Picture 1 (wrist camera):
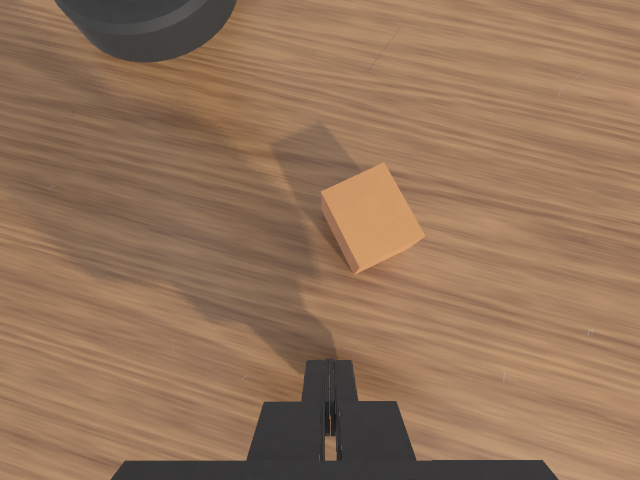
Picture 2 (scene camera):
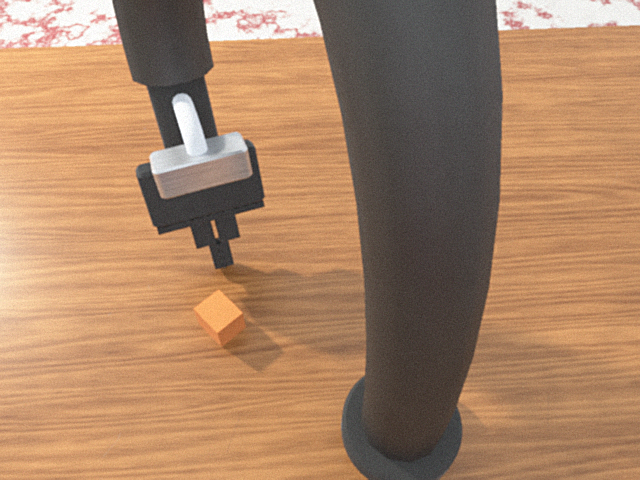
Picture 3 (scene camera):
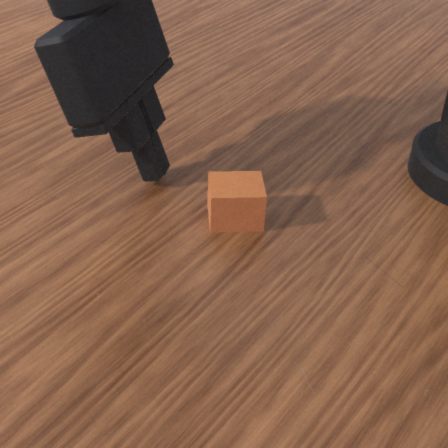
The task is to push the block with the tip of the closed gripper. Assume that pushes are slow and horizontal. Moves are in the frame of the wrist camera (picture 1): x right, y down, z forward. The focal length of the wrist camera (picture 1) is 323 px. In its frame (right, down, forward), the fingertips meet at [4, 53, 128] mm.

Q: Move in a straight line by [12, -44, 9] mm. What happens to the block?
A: It slides along with almost no turn.
